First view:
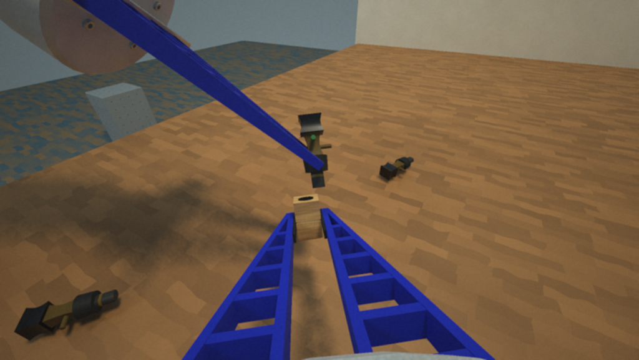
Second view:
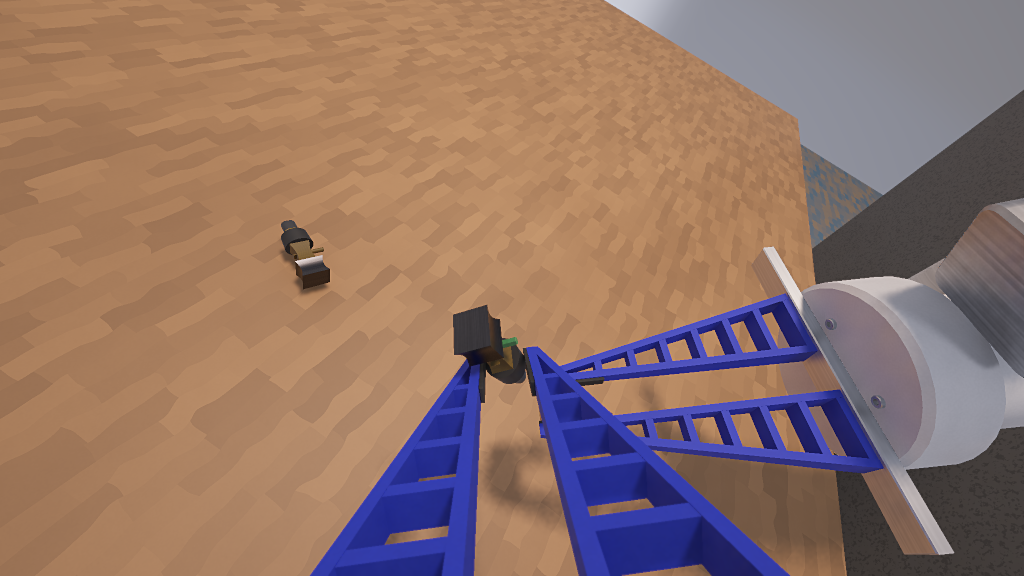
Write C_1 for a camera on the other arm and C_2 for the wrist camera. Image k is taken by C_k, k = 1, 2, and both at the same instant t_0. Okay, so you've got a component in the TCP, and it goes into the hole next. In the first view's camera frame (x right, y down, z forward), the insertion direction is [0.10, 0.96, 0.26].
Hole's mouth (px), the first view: [305, 198]
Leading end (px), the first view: [318, 187]
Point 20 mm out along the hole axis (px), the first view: [301, 165]
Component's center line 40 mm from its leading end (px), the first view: [310, 126]
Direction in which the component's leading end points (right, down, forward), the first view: [0.13, 0.99, -0.06]
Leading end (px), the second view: [519, 374]
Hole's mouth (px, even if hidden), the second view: [555, 393]
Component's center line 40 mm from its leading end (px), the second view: [479, 336]
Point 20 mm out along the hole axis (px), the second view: [558, 375]
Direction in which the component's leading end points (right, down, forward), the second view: [0.36, 0.49, 0.80]
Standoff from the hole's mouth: 1.6 mm
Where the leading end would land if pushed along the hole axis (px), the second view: [519, 375]
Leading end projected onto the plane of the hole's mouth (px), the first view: [319, 189]
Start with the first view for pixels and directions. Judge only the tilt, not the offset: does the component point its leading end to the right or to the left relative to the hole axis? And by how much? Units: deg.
Right, 1°
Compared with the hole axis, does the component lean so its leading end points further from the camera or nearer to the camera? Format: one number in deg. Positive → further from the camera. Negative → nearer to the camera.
-19
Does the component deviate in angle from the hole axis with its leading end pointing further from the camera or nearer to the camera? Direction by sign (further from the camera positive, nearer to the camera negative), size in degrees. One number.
-19
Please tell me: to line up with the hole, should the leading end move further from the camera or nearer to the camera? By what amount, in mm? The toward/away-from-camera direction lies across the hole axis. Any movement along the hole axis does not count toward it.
Nearer, 14.0 mm
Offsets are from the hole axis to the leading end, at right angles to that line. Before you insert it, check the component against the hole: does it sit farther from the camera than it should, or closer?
Farther
